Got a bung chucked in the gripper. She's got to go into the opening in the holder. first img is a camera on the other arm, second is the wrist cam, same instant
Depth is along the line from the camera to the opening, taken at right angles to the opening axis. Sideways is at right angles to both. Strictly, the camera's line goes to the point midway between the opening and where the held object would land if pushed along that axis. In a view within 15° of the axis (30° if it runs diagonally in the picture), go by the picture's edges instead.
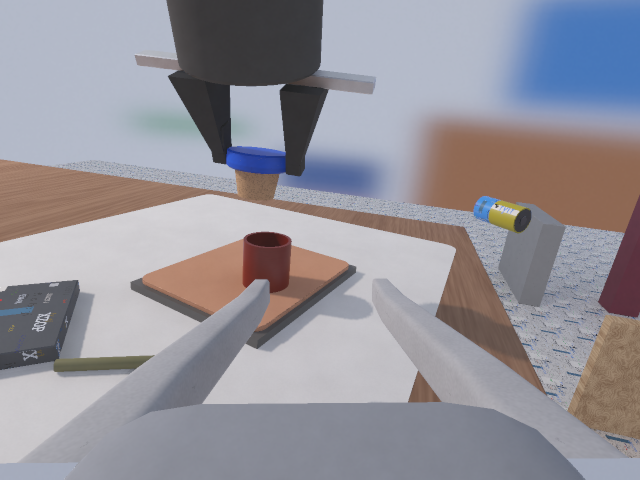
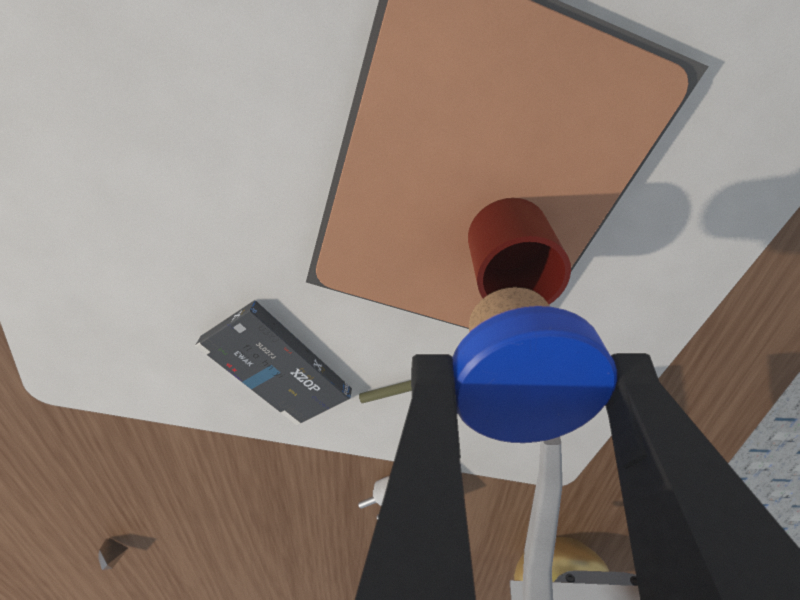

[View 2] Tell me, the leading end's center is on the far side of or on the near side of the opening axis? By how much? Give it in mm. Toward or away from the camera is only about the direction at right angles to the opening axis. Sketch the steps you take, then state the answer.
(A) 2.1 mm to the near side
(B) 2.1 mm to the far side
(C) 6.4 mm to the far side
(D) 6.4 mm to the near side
View 2: leading end at [509, 320], opening at [523, 277]
View 1: leading end at [255, 195], opening at [267, 239]
Let g be the gap along the axis, d the offset away from view 2's camera, and s the offset to the right in view 2
s ≈ -8.2 mm
In view 2 it looks 10.2 mm out along the axis: 0.58 g + 0.82 d + 0.04 s = 10.2
In view 1 it looks 27.5 mm out along the axis: 0.94 g - 0.34 d + 0.03 s = 27.5
Solving: g = 27.2 mm, d = -6.4 mm
So: D

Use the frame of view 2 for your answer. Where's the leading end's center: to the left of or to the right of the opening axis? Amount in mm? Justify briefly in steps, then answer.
Leading end at [509, 320], opening at [523, 277]
Gap along the axis ≈ 27.2 mm
Pushed straight in, it lands at [494, 270]
Its miss has a component of 25.1 px left
Scale that way ≈ 3.06 px/mm
Offset = 25.1 / 3.06 = 8.2 mm
So: Left, 8.2 mm

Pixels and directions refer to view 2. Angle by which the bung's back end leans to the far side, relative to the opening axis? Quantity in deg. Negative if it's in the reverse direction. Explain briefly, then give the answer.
If it were straight, the bung would be seen about 40° from end-on
It's seen about 41° from end-on
Its back end leans 41 - 40 = 1° to the far side, so its leading end points to the near side
So: +1
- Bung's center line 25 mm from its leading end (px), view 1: [258, 156]
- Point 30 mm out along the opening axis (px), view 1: [269, 194]
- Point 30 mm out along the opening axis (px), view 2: [545, 334]
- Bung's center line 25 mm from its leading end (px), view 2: [531, 385]
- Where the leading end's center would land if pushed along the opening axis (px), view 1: [254, 235]
